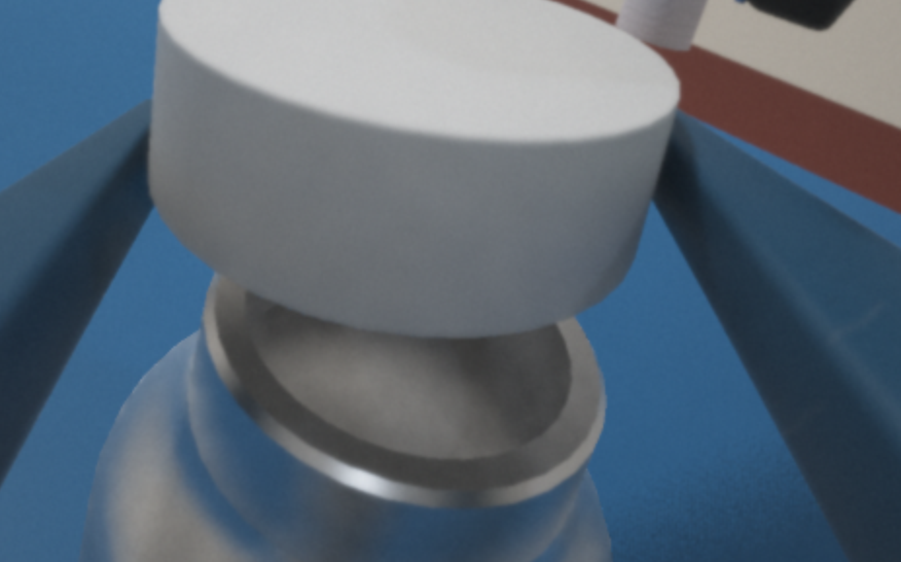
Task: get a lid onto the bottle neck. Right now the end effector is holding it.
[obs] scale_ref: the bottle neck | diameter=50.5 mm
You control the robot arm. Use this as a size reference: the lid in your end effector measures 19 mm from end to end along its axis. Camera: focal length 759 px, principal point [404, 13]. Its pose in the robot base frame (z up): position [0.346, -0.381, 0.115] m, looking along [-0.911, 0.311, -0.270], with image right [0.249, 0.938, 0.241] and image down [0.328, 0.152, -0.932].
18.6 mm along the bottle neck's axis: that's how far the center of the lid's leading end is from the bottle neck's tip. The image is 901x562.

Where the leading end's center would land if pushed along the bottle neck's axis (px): [361, 303]
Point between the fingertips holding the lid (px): [404, 130]
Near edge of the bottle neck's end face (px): [374, 475]
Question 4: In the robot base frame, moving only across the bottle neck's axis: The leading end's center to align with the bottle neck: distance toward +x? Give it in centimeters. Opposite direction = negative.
0.22
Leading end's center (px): [396, 174]
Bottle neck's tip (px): [410, 317]
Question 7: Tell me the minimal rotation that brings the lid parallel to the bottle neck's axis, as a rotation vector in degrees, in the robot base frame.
[-5, 1, 0]
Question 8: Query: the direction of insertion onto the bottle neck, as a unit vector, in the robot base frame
[0.00, 0.00, -1.00]
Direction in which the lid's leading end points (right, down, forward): [-0.15, 0.95, 0.28]
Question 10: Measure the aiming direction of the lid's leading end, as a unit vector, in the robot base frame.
[0.02, 0.09, -1.00]
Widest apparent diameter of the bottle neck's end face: 400 px
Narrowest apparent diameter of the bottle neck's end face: 259 px
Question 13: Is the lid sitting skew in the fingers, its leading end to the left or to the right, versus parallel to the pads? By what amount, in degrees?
Left, 9°
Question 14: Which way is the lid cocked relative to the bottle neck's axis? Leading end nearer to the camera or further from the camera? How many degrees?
Further, 1°
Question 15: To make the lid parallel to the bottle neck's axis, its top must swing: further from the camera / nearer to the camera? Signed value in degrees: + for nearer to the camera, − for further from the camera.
-1
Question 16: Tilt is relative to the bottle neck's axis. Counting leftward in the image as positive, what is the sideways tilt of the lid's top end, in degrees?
5°
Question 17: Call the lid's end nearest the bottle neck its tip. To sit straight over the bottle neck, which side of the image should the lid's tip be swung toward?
Left
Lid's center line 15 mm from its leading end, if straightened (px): [427, 58]
